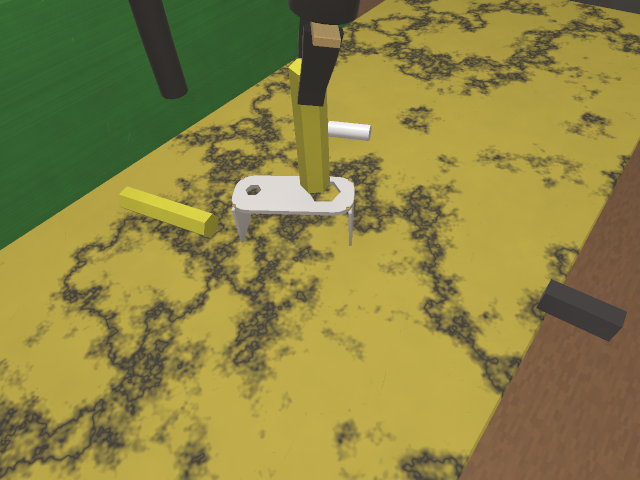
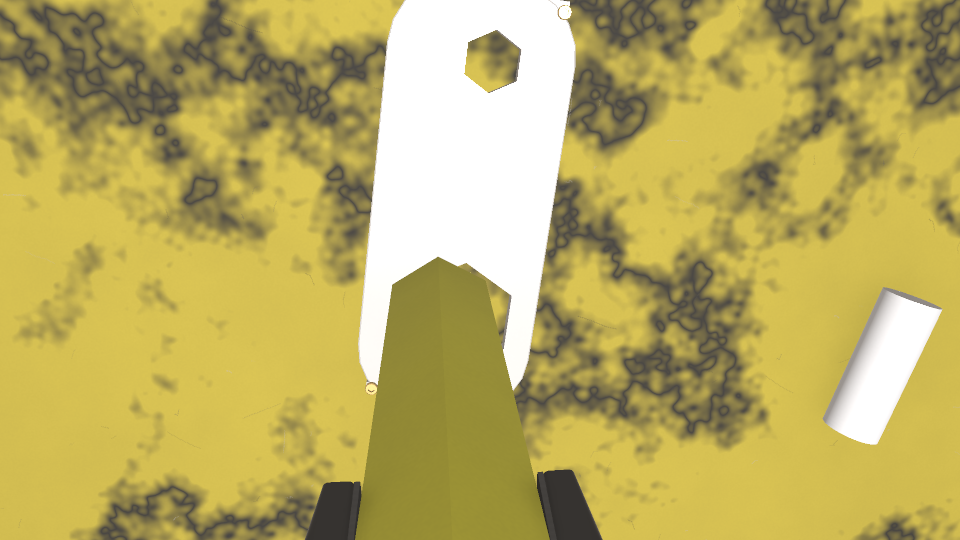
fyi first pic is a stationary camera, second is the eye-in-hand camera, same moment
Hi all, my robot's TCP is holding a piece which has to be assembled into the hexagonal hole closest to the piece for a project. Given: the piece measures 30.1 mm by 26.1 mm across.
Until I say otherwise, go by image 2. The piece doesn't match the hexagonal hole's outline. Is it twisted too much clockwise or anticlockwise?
anticlockwise
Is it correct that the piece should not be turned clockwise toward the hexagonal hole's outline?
No
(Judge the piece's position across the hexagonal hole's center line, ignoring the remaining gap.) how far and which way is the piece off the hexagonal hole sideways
5.3 mm left
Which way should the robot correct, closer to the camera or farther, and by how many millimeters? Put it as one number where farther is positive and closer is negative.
+9.0 mm
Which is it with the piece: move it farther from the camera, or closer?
Move it farther from the camera, 9.0 mm.
